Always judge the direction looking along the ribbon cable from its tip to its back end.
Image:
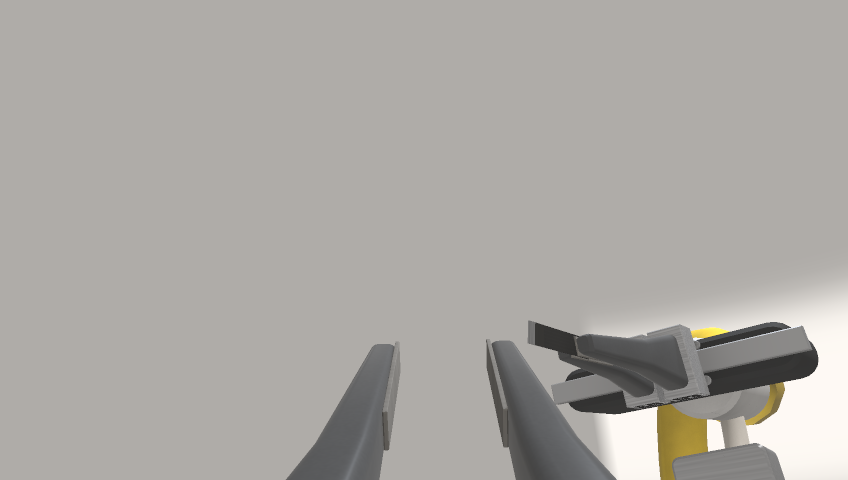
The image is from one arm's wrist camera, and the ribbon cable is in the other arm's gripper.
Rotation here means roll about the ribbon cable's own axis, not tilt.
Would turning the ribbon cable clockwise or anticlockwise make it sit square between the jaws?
Anticlockwise
